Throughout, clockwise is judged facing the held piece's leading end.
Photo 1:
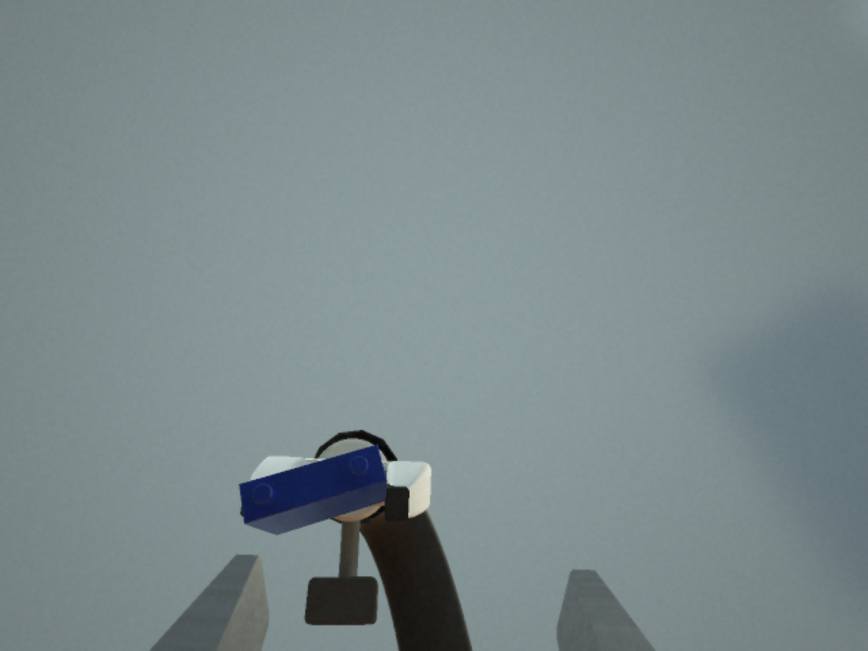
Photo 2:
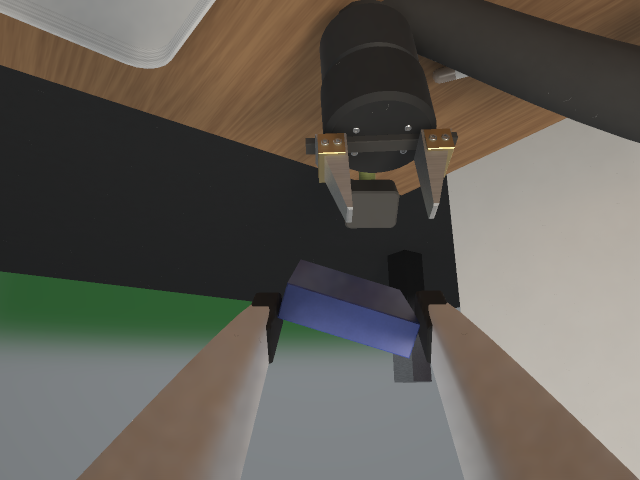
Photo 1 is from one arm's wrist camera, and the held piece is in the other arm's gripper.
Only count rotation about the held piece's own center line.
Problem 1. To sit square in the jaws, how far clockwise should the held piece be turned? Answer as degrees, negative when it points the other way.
18.4
